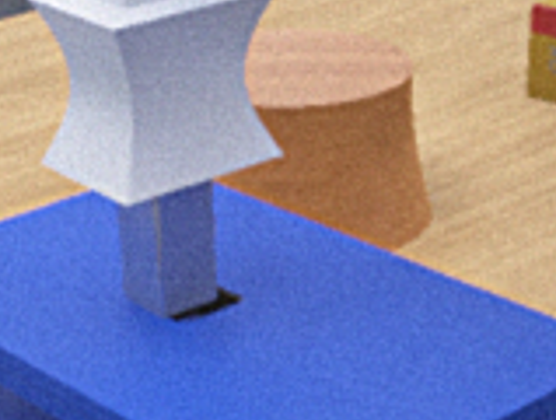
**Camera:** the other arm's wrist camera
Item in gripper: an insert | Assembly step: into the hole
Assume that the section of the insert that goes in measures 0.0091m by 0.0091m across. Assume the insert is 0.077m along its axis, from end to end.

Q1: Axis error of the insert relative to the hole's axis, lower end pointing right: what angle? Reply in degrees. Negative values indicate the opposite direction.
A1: 0

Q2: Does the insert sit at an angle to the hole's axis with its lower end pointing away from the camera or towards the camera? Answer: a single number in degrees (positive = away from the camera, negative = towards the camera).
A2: +1

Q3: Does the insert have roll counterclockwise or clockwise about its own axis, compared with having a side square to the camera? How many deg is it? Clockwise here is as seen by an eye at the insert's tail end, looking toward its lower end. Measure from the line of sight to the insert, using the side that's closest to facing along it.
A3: Counterclockwise, 35°
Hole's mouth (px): [189, 299]
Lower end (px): [170, 297]
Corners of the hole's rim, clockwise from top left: [134, 299], [193, 275], [244, 299], [184, 323]
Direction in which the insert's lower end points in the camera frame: [0.03, 0.85, 0.52]
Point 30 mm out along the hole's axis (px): [179, 72]
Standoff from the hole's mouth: 1 mm
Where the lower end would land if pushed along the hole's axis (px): [171, 304]
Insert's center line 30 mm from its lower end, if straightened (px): [159, 68]
